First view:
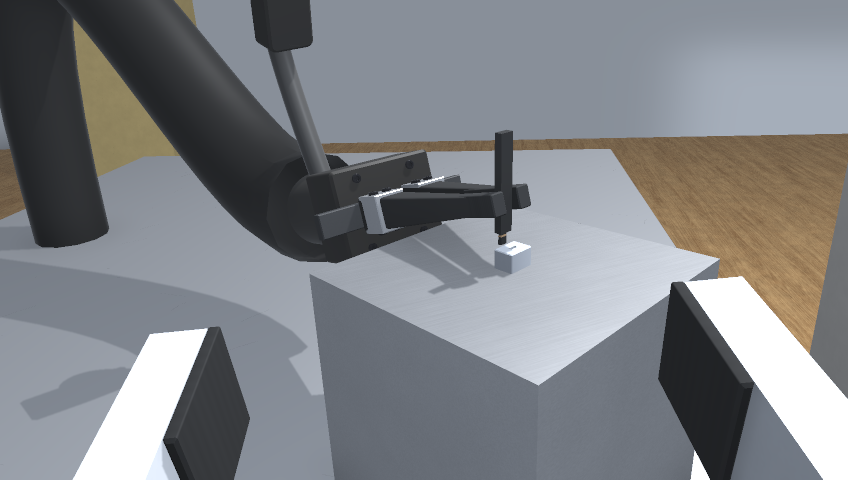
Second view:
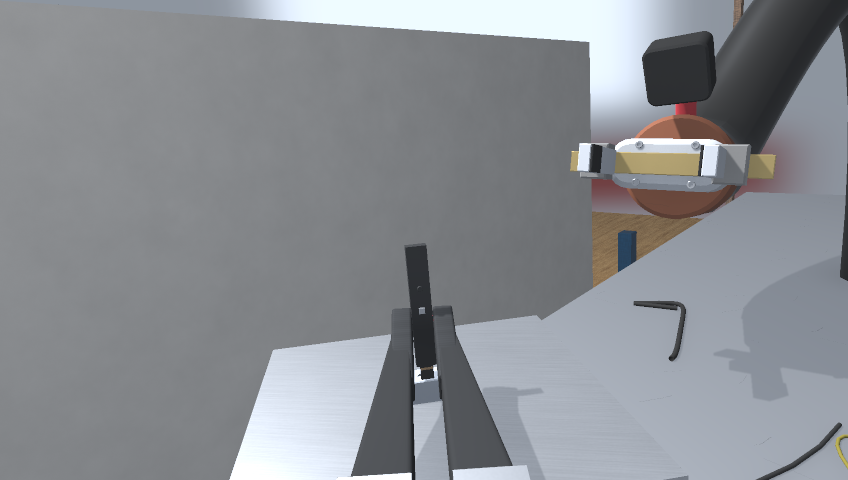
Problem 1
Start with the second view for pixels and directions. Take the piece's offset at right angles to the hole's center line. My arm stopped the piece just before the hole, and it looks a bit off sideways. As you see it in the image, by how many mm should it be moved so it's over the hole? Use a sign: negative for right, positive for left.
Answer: +1 mm

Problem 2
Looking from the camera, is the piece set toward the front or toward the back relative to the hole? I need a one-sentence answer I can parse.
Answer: It is set toward the front.
